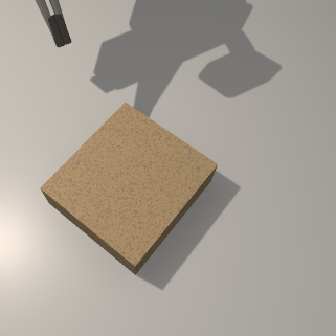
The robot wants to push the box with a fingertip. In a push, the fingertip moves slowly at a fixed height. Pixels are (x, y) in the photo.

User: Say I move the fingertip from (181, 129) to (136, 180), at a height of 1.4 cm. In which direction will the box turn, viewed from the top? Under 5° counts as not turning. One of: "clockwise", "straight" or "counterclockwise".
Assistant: straight
